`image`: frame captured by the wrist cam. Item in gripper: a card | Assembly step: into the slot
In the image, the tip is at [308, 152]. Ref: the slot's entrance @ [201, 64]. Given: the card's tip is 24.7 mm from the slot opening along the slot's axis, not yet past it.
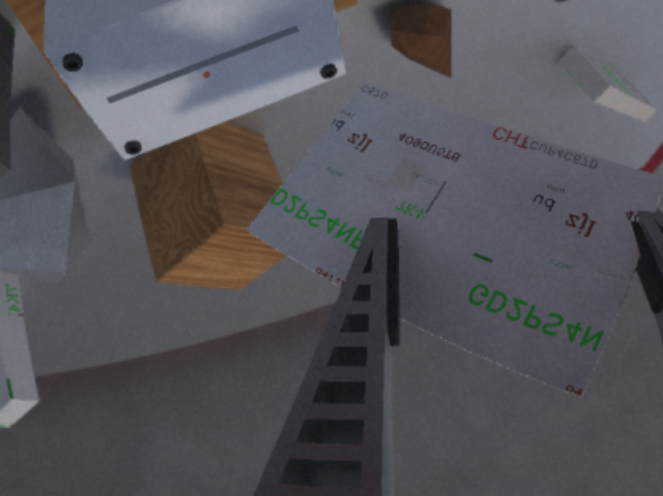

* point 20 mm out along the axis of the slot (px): [219, 122]
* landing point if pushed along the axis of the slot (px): [279, 86]

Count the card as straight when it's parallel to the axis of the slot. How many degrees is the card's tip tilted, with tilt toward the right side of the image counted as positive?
-31°

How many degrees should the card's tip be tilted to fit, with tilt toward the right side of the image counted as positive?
31°

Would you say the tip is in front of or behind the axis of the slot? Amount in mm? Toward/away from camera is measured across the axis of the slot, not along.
19.6 mm behind

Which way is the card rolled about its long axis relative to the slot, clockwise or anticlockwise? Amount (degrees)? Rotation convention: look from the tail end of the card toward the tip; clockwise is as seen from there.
3° anticlockwise

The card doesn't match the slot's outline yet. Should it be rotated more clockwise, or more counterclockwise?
It should be rotated more clockwise.

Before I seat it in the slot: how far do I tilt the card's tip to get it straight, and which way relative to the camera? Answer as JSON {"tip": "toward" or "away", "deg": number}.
{"tip": "toward", "deg": 13}

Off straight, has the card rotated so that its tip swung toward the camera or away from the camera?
Away from the camera
